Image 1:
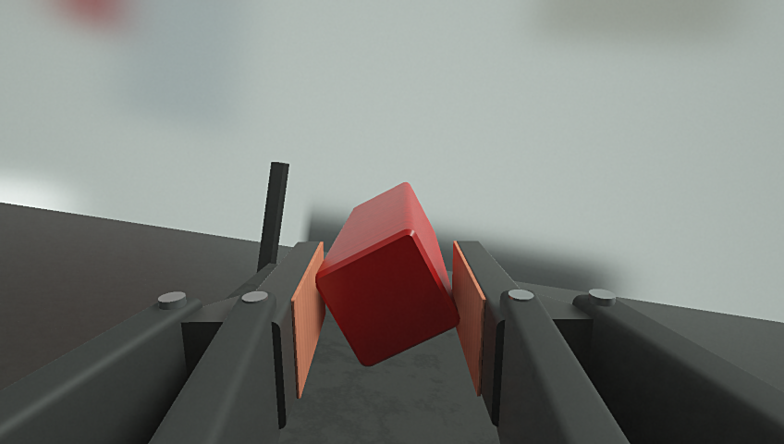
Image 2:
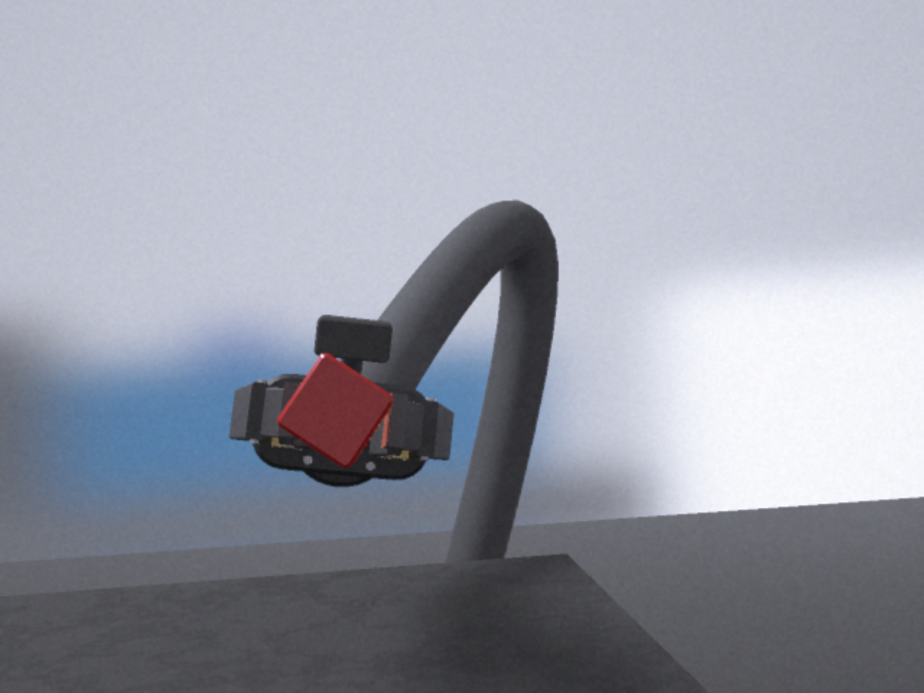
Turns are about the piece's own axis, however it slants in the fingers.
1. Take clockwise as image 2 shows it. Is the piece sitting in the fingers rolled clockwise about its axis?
Yes

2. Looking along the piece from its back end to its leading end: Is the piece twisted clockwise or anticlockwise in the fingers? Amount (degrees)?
27° anticlockwise

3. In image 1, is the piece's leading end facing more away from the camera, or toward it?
Away

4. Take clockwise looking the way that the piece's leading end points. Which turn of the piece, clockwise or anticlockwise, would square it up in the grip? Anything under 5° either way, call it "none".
Clockwise
